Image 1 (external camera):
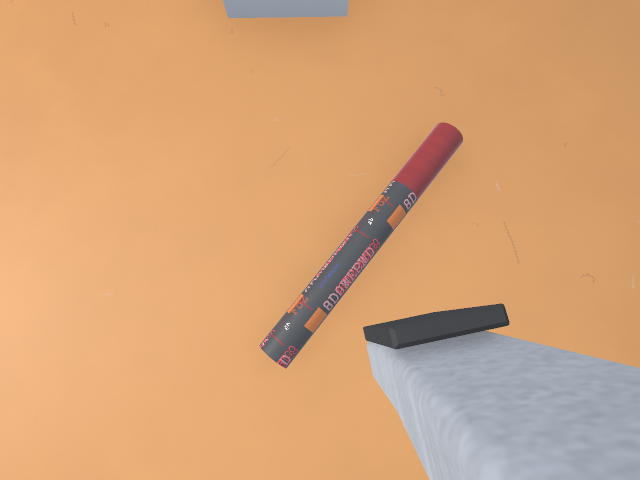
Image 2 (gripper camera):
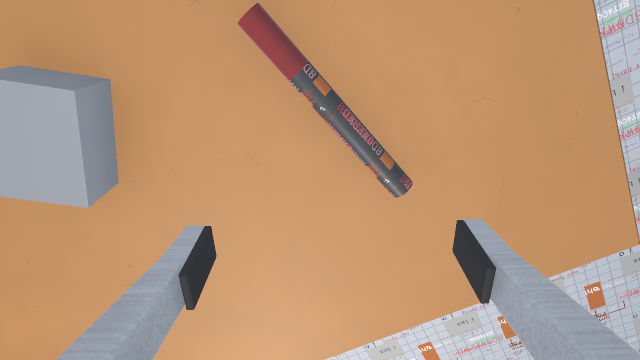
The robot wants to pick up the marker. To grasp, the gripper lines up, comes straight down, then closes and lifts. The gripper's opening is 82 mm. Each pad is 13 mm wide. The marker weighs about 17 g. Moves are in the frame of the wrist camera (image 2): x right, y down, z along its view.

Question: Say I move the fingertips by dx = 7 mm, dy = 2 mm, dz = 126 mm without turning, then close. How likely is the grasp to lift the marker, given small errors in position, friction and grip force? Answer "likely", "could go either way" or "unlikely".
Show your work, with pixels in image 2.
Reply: Open fingertips: (277, 213) and (396, 210)
Their height above the table: 6 mm
Way in: clear.
Between the pads: nothing. They close 7 mm to the side of it.
Answer: unlikely

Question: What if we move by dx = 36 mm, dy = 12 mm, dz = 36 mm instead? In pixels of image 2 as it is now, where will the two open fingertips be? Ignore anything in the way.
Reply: (319, 254) and (506, 250)

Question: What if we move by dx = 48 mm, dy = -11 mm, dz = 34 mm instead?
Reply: (346, 204) and (535, 199)

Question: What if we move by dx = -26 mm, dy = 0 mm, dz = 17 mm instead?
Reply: (160, 234) and (371, 229)

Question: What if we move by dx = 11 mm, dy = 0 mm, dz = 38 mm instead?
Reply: (263, 227) and (447, 222)
